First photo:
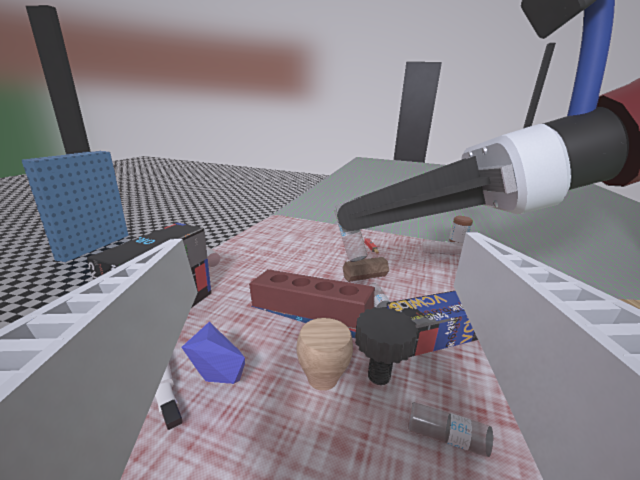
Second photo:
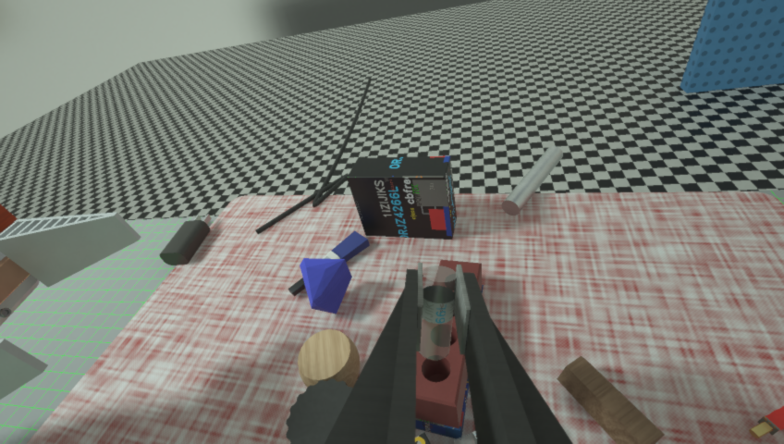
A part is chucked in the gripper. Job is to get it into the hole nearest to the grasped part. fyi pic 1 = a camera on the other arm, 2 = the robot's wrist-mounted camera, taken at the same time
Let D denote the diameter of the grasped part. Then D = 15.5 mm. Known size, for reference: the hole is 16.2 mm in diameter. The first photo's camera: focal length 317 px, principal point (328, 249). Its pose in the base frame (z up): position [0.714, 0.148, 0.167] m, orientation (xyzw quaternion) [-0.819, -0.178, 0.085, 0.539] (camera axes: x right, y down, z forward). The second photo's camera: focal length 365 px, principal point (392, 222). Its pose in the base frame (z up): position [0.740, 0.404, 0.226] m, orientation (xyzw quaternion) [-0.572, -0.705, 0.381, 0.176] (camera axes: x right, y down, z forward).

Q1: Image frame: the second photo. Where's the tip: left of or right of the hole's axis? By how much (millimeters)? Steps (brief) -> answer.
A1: Tip at (433, 350), hole at (436, 368)
Gap along the axis ≈ 27.8 mm
Pushed straight in, it lands at (438, 381)
Its miss has a component of 0.2 px right
Scale that way ≈ 1.85 px/mm
Offset = 0.2 / 1.85 = 0.1 mm
So: 0.1 mm right
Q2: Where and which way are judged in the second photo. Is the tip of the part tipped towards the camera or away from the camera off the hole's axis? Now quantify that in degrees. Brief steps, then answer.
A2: Tip at (433, 350)
30 mm back along its center line: (437, 296)
If it were straight, that would be at (426, 309)
The difference has a component of 13.6 px away from the camera
At about 1.73 px/mm, that's 13.6 / 1.73 = 7.9 mm
Its rear end leans asin(7.9 / 30) = 15° that way, so its tip points towards the camera
So: 15° towards
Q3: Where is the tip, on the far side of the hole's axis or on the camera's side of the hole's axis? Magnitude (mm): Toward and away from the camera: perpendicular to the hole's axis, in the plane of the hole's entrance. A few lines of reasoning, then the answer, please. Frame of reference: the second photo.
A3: The second photo: tip at (433, 350), hole at (436, 368)
The first photo: tip at (358, 258), hole at (348, 290)
Let g be the gap along the axis, d the offset away from the second photo's camera, and s the offset to the right in the second photo
s ≈ 0.1 mm
In the second photo it looks 8.2 mm out along the axis: 0.53 g + 0.85 d = 8.2
In the first photo it looks 24.4 mm out along the axis: 0.87 g - 0.01 d + 0.49 s = 24.4
Solving: g = 27.9 mm, d = -7.7 mm
So: 7.7 mm to the camera's side
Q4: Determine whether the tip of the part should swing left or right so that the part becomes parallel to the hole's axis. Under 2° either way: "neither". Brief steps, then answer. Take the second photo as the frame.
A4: Tip at (433, 350)
30 mm back along its center line: (437, 296)
If it were straight, that would be at (426, 309)
The difference has a component of 13.0 px right
At about 2.23 px/mm, that's 13.0 / 2.23 = 5.8 mm
Its rear end leans asin(5.8 / 30) = 11° that way, so its tip points left
So: Right
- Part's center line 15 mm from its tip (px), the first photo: (353, 240)
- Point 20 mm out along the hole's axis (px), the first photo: (348, 268)
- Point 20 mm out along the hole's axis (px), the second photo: (432, 346)
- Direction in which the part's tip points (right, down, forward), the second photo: [-0.03, 0.94, 0.35]
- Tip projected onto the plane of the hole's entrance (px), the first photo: (358, 290)
